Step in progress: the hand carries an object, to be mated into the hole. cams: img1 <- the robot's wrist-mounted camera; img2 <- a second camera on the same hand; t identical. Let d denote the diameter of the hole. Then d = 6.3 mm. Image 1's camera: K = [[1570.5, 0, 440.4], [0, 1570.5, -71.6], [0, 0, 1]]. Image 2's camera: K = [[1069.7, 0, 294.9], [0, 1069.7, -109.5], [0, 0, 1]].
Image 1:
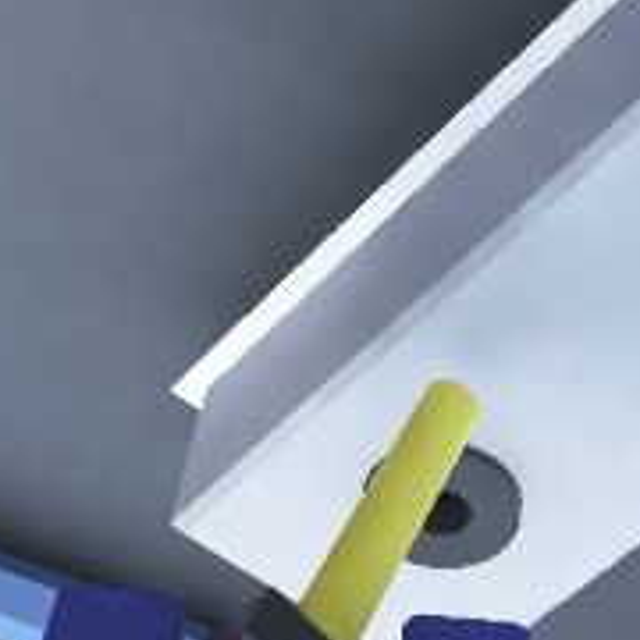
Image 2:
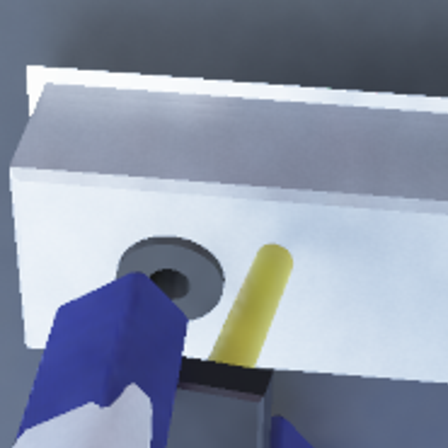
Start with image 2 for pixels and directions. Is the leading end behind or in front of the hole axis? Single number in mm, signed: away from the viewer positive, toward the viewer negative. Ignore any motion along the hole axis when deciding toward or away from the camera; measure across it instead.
-12.6
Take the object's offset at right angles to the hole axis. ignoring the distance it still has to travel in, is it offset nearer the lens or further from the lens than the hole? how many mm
nearer the lens, 12.6 mm
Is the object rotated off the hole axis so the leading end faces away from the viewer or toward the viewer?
away
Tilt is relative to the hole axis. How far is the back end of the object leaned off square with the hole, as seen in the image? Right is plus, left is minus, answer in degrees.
-10°
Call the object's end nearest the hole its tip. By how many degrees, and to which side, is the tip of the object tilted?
10° to the right
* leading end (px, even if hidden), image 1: (453, 401)
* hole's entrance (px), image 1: (441, 512)
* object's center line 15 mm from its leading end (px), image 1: (389, 514)
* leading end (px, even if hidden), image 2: (274, 260)
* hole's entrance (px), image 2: (169, 284)
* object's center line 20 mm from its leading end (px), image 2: (239, 344)
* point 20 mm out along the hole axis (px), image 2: (144, 403)
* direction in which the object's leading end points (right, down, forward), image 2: [0.20, -0.18, 0.96]
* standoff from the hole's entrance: 4.3 mm
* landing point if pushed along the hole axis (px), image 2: (277, 237)
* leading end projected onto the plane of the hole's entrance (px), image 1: (456, 368)
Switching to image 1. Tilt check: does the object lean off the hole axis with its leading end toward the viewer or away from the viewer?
away
